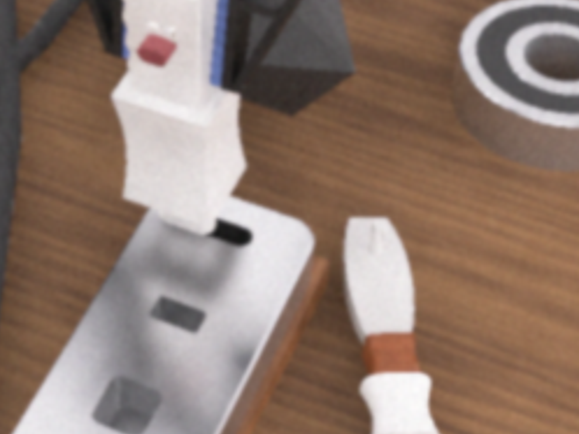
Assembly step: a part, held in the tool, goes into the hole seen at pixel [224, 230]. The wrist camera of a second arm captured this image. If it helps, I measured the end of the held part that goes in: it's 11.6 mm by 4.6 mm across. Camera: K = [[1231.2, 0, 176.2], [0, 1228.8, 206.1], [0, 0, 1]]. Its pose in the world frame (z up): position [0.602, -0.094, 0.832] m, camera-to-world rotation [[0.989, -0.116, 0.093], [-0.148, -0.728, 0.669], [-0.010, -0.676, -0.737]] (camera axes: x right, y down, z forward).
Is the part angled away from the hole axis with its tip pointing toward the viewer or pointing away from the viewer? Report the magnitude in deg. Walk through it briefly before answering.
Tip at (187,219)
50 mm back along its center line: (176,33)
If it were straight, that would be at (172,39)
The difference has a component of 6.4 px away from the viewer
At about 4.32 px/mm, that's 6.4 / 4.32 = 1.5 mm
Its rear end leans asin(1.5 / 50) = 2° that way, so its tip points toward the viewer
Answer: Toward, 2 deg
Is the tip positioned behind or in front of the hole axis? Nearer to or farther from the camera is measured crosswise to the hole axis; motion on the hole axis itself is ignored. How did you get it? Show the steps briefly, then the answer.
Tip at (187,219), hole at (224,230)
Gap along the axis ≈ 1.2 mm
Pushed straight in, it lands at (187,223)
Its miss has a component of 9.6 px away from the viewer
Scale that way ≈ 4.1 px/mm
Offset = 9.6 / 4.1 = 2.3 mm
Answer: Behind
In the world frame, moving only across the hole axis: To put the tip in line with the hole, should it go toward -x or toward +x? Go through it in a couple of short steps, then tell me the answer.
Move to the right ≈ 7.2 mm, along [0.99, -0.12, 0.05]
Move away from the viewer ≈ -2.4 mm, along [0.11, 0.99, 0.09]
x: 7.2 × 0.99 + -2.4 × 0.11 = 6.9 mm
Answer: +x
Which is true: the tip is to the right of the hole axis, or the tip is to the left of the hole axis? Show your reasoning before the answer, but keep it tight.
Tip at (187,219), hole at (224,230)
Gap along the axis ≈ 1.2 mm
Pushed straight in, it lands at (187,223)
Its miss has a component of 36.4 px to the left
Scale that way ≈ 5.08 px/mm
Offset = 36.4 / 5.08 = 7.2 mm
Answer: Left
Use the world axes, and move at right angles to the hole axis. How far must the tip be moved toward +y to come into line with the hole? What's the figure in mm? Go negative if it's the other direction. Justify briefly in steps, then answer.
Move to the right ≈ 7.2 mm, along [0.99, -0.12, 0.05]
Move away from the viewer ≈ -2.4 mm, along [0.11, 0.99, 0.09]
y: 7.2 × -0.12 + -2.4 × 0.99 = -3.2 mm
Answer: -3.2
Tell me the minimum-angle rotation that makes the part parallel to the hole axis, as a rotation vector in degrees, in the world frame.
[2, -1, 0]
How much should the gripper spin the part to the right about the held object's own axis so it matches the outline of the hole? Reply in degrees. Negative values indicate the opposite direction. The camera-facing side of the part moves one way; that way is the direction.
0
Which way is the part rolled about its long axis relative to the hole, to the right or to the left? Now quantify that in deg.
0 deg
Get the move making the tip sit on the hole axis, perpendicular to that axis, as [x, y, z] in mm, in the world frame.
[6.8, -3.2, 0.1]
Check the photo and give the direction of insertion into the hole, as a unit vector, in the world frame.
[0.06, 0.09, -0.99]
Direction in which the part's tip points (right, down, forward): [0.04, 0.63, 0.78]
